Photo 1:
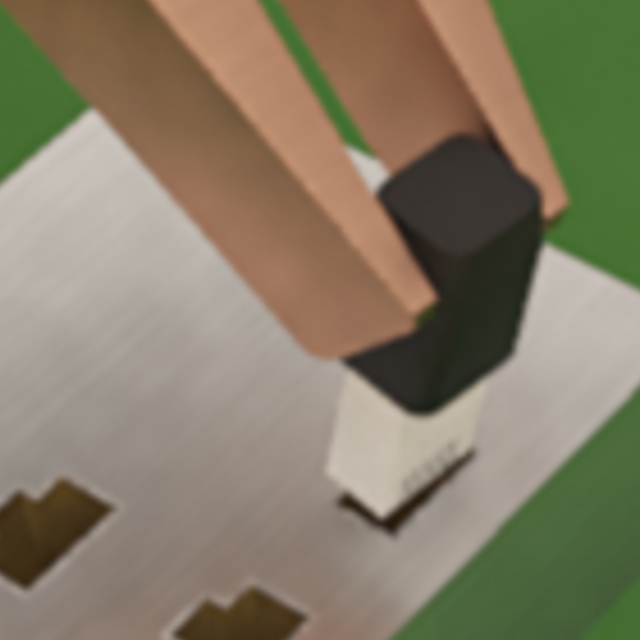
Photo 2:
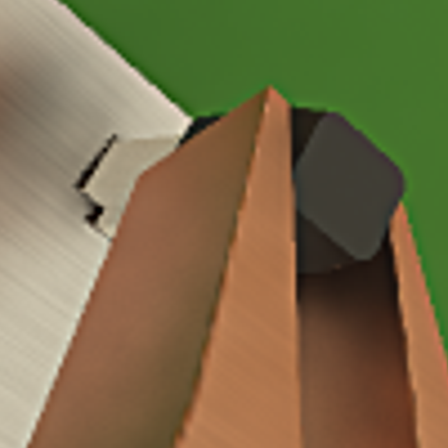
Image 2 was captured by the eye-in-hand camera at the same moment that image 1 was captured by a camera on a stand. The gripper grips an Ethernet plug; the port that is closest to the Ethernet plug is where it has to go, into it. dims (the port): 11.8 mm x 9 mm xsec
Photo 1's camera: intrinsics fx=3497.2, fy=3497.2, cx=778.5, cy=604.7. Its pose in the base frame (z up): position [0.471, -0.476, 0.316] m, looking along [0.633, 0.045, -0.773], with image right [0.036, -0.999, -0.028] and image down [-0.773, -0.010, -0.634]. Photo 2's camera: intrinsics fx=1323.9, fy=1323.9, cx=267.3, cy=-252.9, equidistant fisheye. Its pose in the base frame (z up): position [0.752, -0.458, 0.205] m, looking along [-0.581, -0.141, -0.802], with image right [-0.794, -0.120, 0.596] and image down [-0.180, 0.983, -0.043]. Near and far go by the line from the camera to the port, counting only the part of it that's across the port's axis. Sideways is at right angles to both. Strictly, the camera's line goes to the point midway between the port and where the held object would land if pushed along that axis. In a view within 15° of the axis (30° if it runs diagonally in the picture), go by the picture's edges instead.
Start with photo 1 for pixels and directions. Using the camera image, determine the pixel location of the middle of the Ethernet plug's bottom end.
(398, 462)
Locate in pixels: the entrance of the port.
(405, 477)
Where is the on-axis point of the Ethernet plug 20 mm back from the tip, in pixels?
(432, 312)
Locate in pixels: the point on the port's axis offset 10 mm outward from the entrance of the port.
(393, 401)
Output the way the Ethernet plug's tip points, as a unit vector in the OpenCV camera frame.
[-0.23, 0.60, 0.77]
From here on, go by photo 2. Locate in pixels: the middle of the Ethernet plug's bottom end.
(134, 197)
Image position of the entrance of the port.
(131, 189)
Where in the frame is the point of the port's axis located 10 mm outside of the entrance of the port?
(181, 211)
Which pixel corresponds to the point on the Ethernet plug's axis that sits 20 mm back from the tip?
(247, 192)
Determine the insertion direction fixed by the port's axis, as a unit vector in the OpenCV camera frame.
[-0.60, 0.04, 0.80]
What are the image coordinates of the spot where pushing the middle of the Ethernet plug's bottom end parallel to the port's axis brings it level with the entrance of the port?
(127, 194)
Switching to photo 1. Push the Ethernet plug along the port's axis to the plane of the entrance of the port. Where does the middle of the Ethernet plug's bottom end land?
(400, 474)
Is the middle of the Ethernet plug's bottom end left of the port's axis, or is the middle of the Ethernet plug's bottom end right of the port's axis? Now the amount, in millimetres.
0.5 mm left
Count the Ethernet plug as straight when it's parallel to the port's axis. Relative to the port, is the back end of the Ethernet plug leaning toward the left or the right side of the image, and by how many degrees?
Toward the right side, 14 degrees
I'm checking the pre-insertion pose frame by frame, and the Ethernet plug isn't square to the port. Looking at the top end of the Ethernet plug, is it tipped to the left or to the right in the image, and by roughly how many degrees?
To the right, about 14°
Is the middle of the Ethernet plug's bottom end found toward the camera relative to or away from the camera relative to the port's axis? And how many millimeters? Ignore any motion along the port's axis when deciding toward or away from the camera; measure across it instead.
0.5 mm away
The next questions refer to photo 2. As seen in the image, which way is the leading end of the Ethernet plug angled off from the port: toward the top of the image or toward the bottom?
bottom
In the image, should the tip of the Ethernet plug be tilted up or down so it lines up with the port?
up
